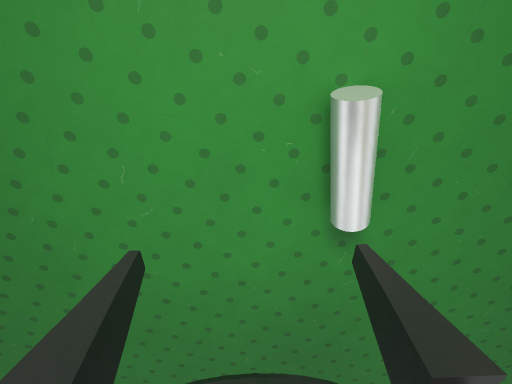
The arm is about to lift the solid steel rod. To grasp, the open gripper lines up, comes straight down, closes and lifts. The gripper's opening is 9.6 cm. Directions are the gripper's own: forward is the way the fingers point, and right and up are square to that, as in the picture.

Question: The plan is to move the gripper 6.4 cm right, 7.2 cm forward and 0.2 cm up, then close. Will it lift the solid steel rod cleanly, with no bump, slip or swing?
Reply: Yes.

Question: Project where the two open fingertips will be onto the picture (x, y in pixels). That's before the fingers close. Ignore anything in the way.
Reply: (272, 171) and (417, 168)

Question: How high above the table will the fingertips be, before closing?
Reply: 1.3 cm

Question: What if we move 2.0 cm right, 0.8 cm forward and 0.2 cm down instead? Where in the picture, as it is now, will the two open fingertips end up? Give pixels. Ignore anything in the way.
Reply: (190, 248) and (389, 242)

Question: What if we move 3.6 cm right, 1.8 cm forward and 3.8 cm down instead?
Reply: (229, 281) and (394, 276)
